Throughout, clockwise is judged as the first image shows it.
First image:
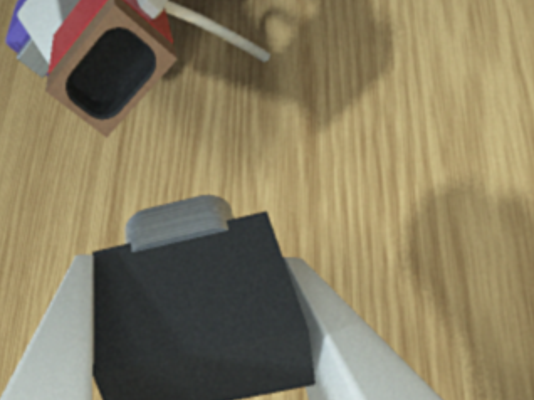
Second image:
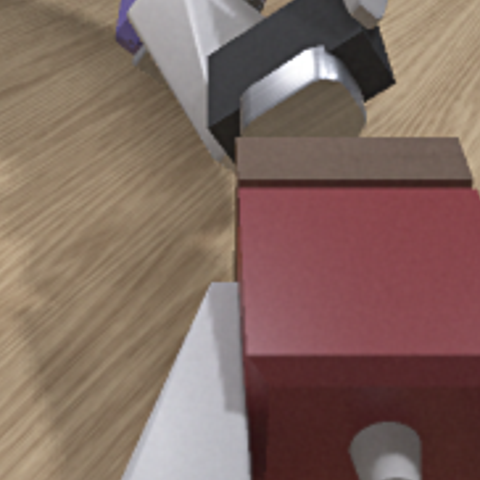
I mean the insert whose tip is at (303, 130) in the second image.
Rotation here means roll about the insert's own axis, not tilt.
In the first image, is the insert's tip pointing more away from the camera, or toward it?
away
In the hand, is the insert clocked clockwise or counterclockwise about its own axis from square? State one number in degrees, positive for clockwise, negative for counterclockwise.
-16.7
